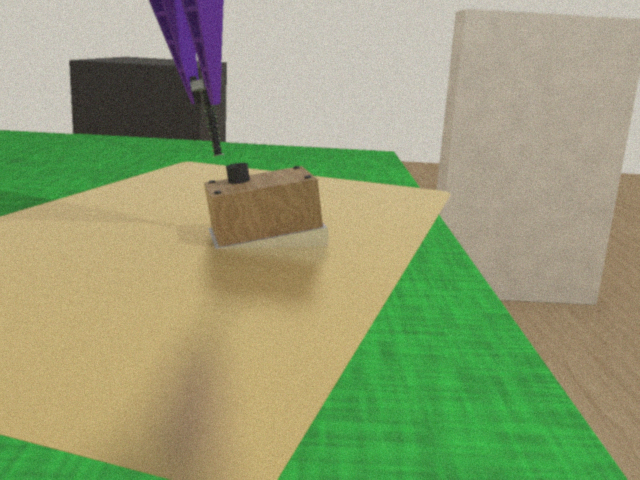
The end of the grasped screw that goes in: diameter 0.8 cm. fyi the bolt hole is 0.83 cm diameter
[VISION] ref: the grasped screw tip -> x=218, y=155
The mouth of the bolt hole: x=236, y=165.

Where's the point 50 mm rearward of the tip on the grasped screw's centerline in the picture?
x=204, y=84

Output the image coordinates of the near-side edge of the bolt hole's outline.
x=236, y=166

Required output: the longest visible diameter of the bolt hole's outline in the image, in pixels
12 px

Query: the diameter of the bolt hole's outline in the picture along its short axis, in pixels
2 px

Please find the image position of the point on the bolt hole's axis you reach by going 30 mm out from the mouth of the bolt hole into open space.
x=230, y=123

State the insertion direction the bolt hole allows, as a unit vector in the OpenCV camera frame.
[0.11, 0.94, 0.33]

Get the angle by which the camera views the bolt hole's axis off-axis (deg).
78 degrees

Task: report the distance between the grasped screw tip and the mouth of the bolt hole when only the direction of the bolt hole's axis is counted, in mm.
8 mm

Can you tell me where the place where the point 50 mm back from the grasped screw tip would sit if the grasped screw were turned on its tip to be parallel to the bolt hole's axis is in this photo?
x=206, y=83

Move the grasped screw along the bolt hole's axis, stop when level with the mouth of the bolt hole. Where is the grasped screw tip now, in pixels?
x=220, y=166

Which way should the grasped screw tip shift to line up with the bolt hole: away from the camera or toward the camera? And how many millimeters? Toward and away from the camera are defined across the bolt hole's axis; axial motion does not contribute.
Hard to tell from this view: probably between 11 mm toward and 4 mm away. I'd look again from closer, or from another side.

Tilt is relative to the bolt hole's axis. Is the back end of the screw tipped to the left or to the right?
left

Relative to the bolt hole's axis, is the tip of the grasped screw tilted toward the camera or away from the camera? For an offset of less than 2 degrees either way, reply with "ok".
Toward
